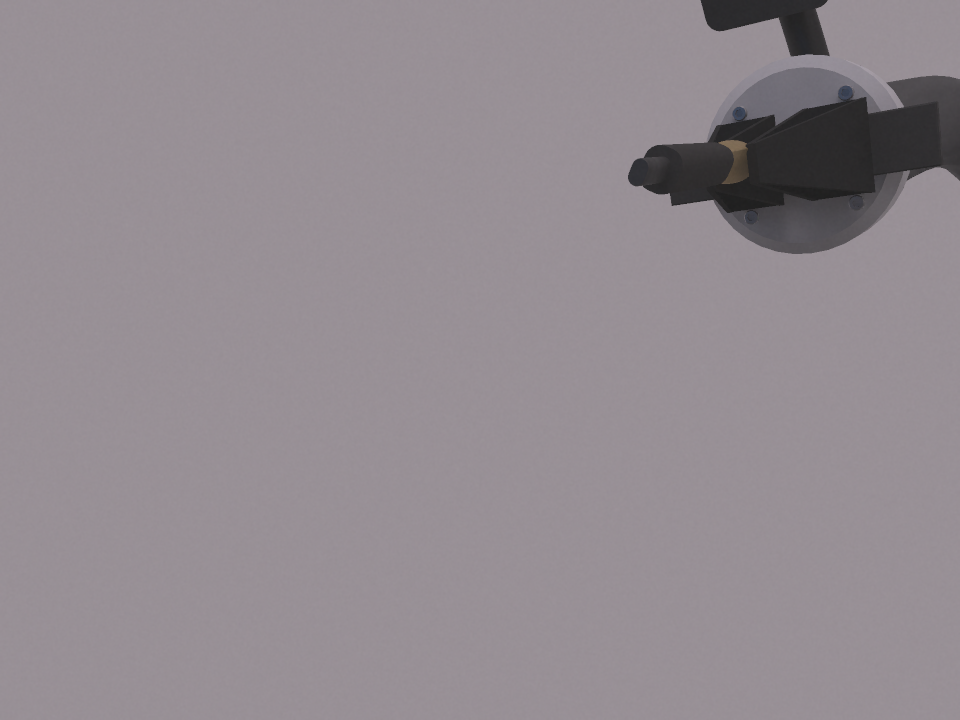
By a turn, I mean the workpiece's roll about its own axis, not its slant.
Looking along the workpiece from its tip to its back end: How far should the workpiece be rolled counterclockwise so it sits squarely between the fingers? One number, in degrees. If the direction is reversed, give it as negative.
31.9
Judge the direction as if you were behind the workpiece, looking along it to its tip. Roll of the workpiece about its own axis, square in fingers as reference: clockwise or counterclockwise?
Counterclockwise
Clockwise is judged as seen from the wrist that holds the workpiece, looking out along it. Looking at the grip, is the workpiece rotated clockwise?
No
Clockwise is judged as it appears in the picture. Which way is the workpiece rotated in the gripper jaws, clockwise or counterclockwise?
Clockwise
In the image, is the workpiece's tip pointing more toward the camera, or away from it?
Toward
